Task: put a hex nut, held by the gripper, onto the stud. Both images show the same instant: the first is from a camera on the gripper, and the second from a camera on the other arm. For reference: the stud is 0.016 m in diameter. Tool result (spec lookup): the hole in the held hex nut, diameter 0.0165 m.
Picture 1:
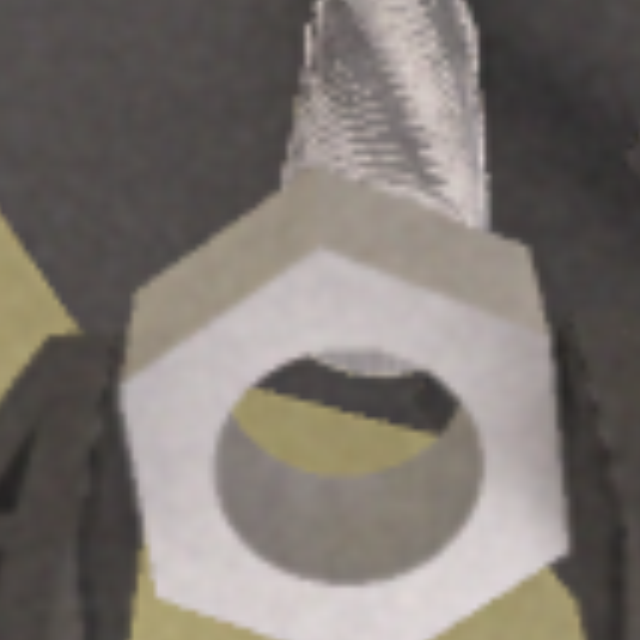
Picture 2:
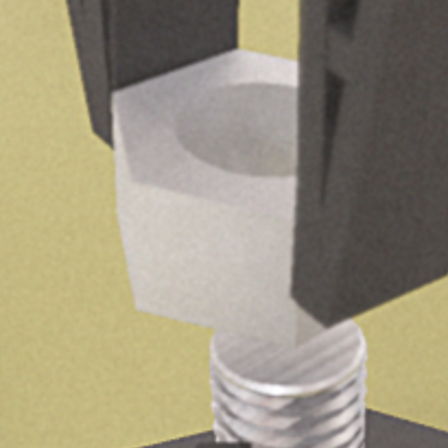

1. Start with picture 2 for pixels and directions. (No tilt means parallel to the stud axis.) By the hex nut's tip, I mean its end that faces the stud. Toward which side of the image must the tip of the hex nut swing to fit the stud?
Right
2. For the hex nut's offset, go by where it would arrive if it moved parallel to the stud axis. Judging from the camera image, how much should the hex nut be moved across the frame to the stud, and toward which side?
2 mm toward the right
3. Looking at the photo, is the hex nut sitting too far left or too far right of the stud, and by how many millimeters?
Too far left, 2 mm
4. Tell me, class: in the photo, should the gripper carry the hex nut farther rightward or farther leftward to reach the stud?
It should carry it farther rightward.
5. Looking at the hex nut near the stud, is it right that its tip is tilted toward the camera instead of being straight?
No
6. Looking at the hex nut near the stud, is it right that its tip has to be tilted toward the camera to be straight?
Yes
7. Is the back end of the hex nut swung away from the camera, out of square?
No
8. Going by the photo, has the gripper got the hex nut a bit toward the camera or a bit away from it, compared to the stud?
A bit away from the camera, 1 mm.
